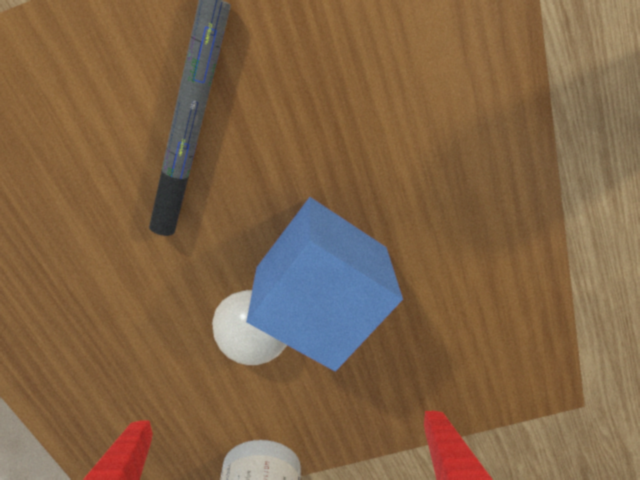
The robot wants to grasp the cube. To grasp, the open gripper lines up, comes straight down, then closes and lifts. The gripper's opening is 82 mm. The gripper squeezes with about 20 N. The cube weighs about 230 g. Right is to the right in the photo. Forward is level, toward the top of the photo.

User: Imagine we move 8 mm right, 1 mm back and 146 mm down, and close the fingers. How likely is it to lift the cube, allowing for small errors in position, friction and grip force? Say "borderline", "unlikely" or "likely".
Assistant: unlikely
